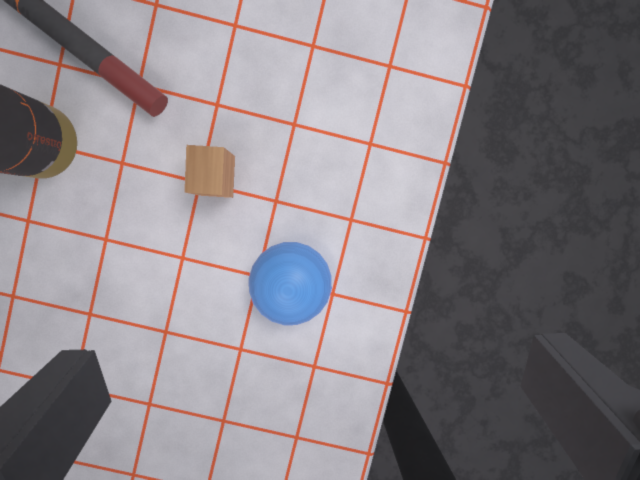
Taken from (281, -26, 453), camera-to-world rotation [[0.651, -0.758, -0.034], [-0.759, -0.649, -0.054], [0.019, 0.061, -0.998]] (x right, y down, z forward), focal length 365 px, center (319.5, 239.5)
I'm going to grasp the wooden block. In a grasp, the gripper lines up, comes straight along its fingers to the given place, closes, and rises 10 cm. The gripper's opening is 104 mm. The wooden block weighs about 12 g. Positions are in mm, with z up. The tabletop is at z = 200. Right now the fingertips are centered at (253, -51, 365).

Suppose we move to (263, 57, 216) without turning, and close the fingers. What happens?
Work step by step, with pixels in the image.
Open fingertips: (113, 154) and (277, 150)
Their height above the table: 16 mm
Way in: clear.
The fingers overlap it by 19 mm from their tips.
Width at the pads: 23 mm
Once gripped, the pads press on it head-on.
Weight: about 12 g
Center of mass: (211, 173)
The pads can hold that.
Answer: It's held firmly, and lifts cleanly.

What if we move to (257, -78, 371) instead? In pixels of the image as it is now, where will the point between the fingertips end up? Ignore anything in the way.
(418, 438)

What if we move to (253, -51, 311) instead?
(315, 312)
